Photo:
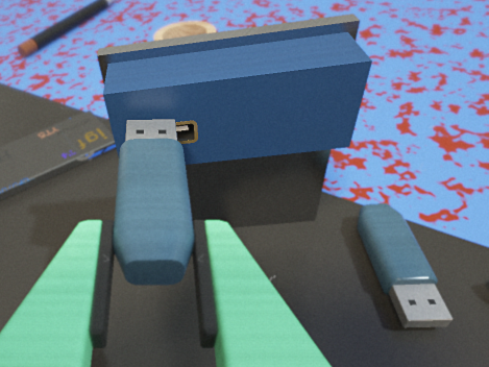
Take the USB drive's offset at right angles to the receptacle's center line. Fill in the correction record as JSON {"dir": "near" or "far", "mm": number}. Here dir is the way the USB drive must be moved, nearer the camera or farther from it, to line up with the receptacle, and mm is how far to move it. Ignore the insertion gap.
{"dir": "far", "mm": 4.3}

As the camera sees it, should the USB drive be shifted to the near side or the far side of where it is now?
the far side

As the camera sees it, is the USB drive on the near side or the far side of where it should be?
the near side

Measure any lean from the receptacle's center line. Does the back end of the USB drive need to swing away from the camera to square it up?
Yes

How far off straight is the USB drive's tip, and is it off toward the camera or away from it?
2°, away from the camera

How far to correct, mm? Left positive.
-4.9 mm

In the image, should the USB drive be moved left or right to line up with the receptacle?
Right

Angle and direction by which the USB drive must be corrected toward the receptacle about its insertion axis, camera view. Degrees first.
8° counterclockwise

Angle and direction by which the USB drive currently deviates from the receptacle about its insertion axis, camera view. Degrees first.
8° clockwise
